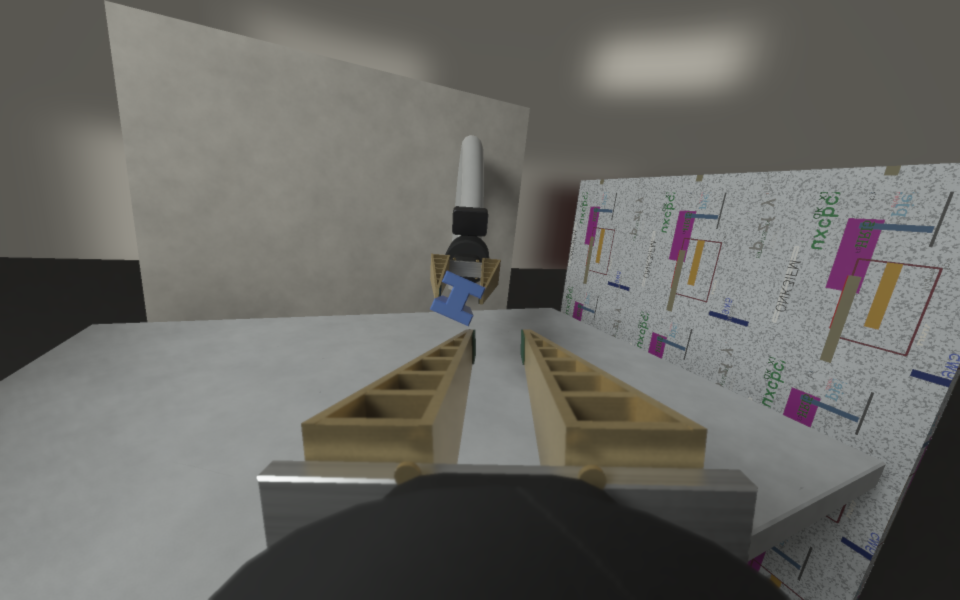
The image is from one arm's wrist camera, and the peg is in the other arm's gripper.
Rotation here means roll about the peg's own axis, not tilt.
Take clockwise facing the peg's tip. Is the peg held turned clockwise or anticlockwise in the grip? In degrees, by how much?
clockwise, 19°

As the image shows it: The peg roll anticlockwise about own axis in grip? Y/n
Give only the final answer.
no
